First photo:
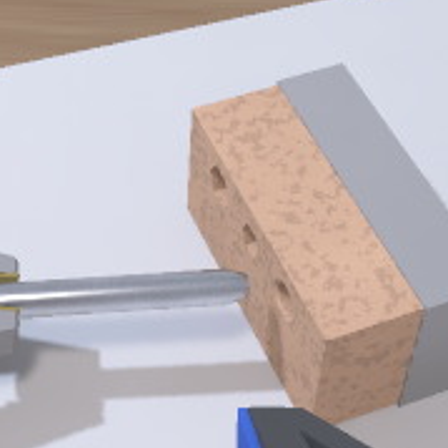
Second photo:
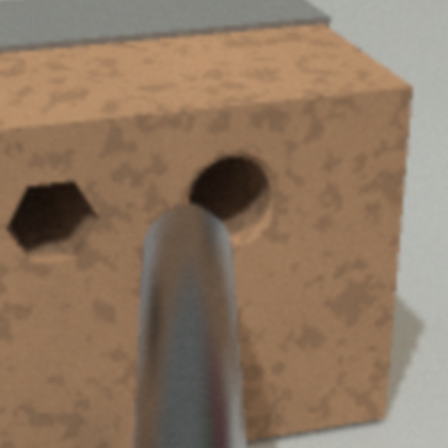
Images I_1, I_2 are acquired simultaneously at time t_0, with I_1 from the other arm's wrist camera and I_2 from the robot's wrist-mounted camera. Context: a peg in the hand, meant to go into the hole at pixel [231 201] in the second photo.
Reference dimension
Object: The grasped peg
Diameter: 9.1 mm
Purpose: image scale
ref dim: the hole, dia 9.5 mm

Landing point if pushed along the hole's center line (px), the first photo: (271, 277)
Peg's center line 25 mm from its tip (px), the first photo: (148, 291)
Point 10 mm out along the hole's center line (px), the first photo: (246, 312)
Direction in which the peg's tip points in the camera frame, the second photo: [-0.01, -0.57, 0.82]
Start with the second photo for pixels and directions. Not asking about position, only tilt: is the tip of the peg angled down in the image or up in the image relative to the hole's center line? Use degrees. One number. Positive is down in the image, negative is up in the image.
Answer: -1.3
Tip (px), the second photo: (187, 228)
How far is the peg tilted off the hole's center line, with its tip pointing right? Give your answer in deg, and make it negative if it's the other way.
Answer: 17.1
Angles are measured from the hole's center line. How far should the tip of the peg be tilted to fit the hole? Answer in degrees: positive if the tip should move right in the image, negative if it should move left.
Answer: -17.1°
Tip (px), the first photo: (248, 285)
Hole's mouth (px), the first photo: (283, 300)
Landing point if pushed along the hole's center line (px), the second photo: (169, 205)
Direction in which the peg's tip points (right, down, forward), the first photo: [1.00, -0.06, 0.02]
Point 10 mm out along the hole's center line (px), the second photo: (263, 236)
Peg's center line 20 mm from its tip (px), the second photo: (188, 317)
